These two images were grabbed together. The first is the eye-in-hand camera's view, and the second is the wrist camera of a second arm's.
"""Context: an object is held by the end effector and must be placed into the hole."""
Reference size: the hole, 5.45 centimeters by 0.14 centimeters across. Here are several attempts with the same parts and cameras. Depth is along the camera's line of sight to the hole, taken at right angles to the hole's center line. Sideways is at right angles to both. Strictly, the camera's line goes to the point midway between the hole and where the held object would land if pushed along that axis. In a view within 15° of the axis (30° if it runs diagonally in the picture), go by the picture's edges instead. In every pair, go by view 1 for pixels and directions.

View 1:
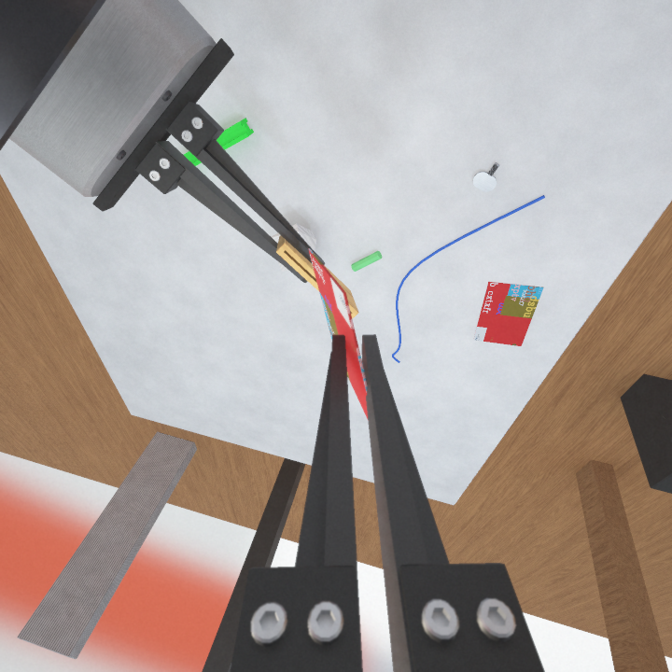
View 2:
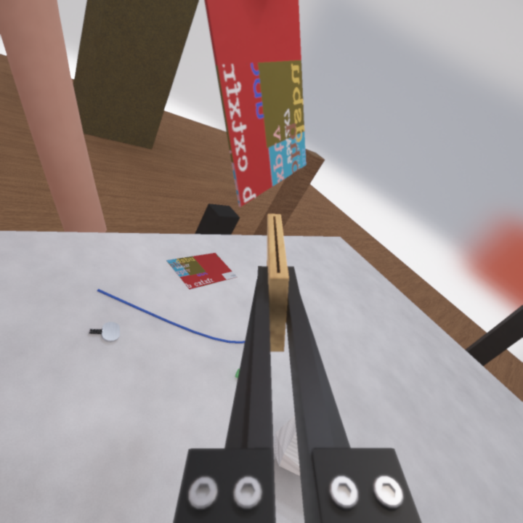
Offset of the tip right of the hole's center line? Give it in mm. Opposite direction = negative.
0.0

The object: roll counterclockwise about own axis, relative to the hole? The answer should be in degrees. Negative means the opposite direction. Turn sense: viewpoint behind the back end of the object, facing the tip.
-31.7

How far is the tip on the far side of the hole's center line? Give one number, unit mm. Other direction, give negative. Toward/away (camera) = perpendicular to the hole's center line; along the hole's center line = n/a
-0.2

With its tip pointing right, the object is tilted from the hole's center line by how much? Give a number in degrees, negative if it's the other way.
-5.9
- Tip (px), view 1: [322, 299]

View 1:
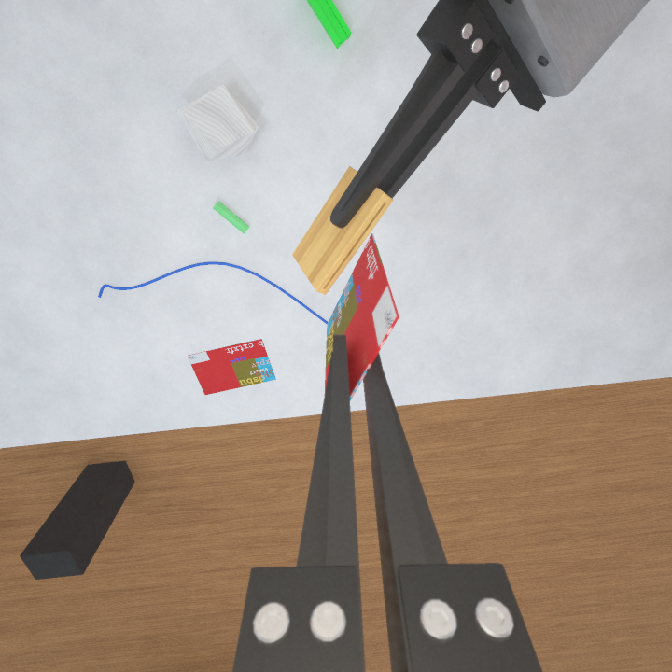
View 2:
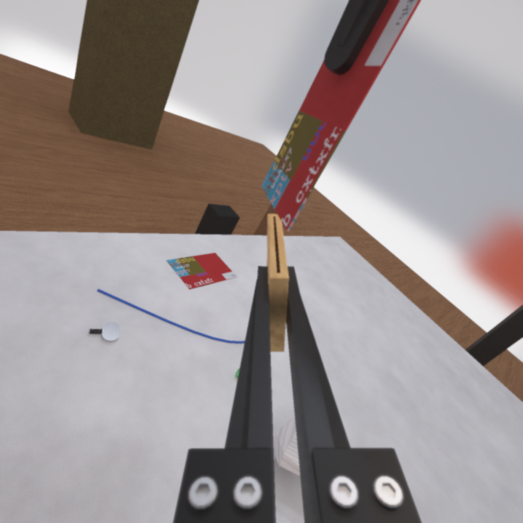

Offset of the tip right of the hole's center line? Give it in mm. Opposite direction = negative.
-12.9

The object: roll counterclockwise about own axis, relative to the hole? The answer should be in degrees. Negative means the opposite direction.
+11.6

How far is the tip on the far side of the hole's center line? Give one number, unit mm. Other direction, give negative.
+5.5

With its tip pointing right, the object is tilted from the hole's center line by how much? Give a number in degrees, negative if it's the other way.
+11.1
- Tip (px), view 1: [348, 281]

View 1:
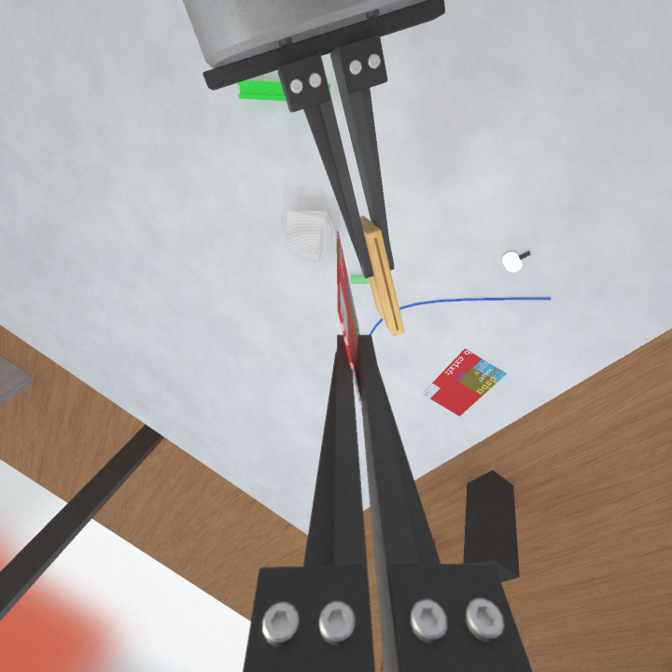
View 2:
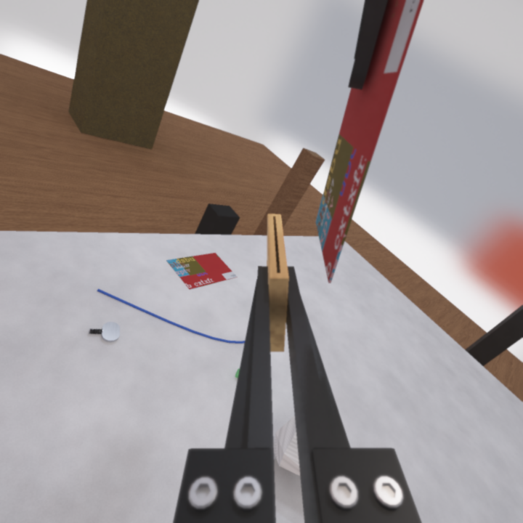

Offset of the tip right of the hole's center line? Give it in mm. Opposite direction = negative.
-21.2

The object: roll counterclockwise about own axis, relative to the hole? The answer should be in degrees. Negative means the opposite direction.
-4.0

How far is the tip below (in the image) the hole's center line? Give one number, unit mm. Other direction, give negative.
-5.0

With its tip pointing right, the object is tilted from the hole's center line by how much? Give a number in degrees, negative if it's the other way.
+8.0
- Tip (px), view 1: [348, 281]

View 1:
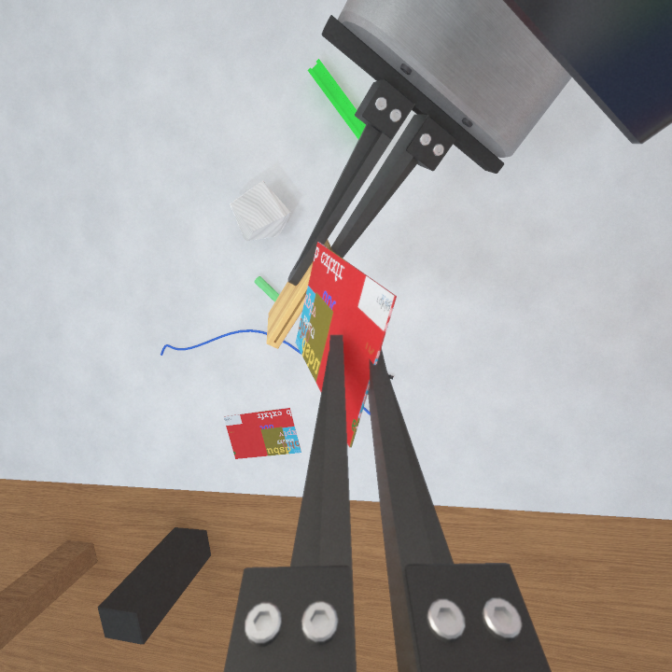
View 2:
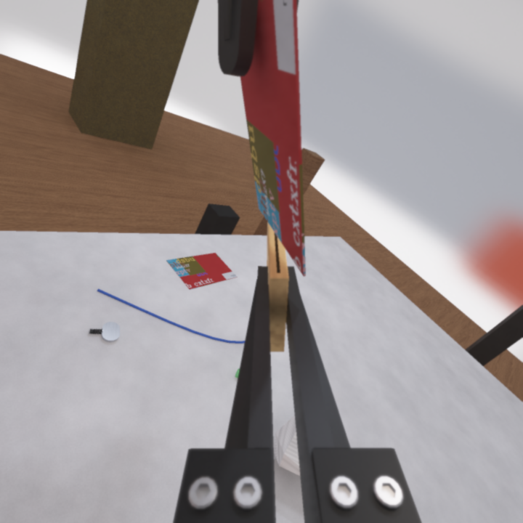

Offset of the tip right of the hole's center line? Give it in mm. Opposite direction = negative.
+4.1

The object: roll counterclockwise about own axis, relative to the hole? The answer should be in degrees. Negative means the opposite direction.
+17.8

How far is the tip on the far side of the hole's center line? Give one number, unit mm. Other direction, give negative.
-6.4

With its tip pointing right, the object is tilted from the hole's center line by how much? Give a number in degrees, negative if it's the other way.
-10.6
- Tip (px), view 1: [306, 294]

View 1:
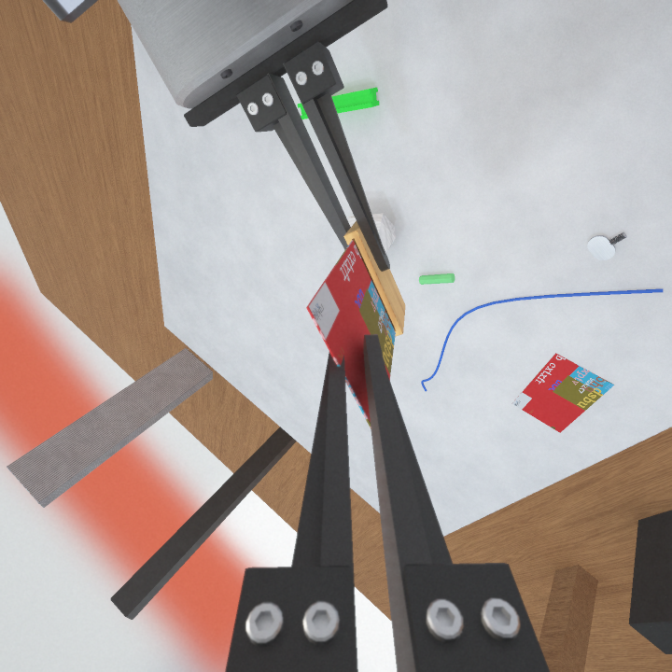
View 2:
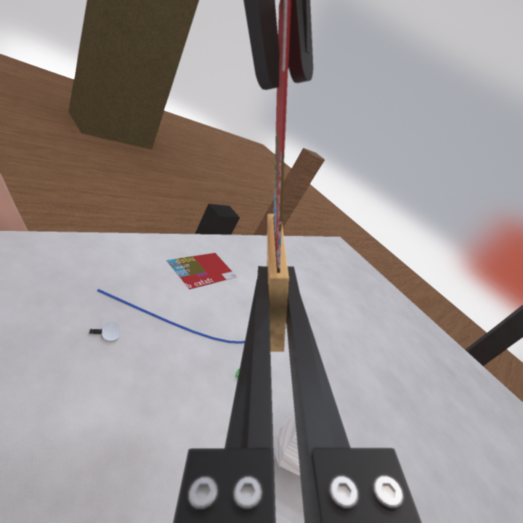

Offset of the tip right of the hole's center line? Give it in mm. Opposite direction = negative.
+0.1

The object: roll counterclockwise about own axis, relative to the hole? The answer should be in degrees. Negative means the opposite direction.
0.0

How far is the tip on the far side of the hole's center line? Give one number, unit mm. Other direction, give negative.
+0.1

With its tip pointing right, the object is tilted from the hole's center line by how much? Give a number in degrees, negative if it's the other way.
0.0
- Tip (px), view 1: [374, 288]
